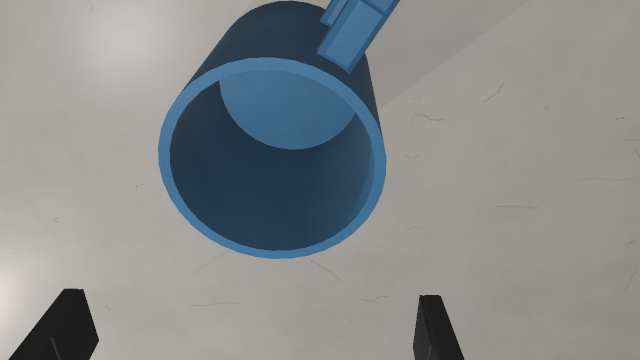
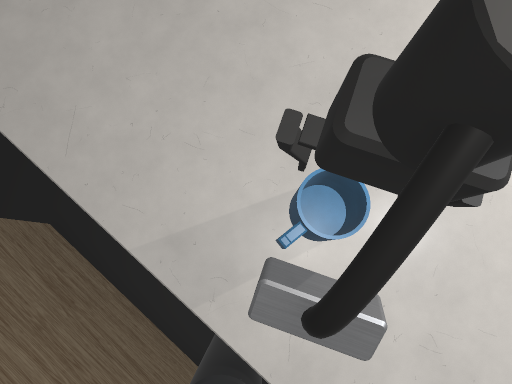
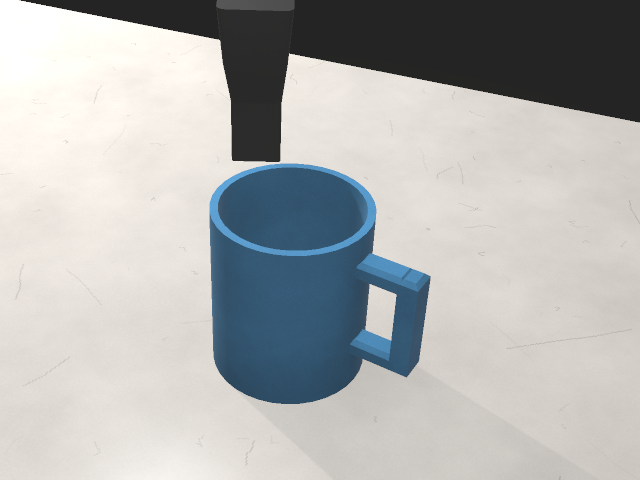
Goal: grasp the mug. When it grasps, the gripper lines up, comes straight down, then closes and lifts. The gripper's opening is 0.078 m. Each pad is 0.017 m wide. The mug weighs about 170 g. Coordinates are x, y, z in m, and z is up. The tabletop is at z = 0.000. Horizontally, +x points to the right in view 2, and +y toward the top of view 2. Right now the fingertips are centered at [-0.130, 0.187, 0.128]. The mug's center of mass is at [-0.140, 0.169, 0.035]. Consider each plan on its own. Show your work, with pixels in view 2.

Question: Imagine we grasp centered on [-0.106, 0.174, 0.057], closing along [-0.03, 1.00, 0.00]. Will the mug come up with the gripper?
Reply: Open fingertips: [353, 167] and [360, 243]
Their height above the table: 0.057 m
Way in: clear.
The fingers overlap it by 0.024 m from their tips.
They meet a corner or a slope.
That's too steep for friction to hold.
Answer: No

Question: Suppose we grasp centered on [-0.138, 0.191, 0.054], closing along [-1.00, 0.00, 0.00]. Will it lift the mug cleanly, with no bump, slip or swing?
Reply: Open fingertips: [287, 188] and [362, 188]
Their height above the table: 0.054 m
Way in: clear.
The fingers overlap it by 0.026 m from their tips.
Width at the pads: 0.066 m
Once gripped, the pads press on it about 10° from head-on.
Weight: about 170 g
Center of mass: [319, 211], 0.023 m horizontally from the middle of where it's gripped
The pads can hold that.
Answer: Yes

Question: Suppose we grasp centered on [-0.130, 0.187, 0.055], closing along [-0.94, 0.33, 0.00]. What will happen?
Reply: Open fingertips: [296, 180] and [369, 204]
Their height above the table: 0.055 m
Way in: clear.
The fingers overlap it by 0.025 m from their tips.
Width at the pads: 0.067 m
Once gripped, the pads press on it about 10° from head-on.
Weight: about 170 g
Center of mass: [319, 211], 0.021 m horizontally from the middle of where it's gripped
The pads can hold that.
Answer: It's held firmly, and lifts cleanly.

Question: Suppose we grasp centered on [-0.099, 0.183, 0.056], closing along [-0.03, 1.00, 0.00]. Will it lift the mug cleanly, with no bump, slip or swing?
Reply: Open fingertips: [359, 159] and [365, 234]
Their height above the table: 0.056 m
Way in: clear.
The fingers overlap it by 0.025 m from their tips.
They only catch its edge, so the first finger pushes it aside.
Answer: No.
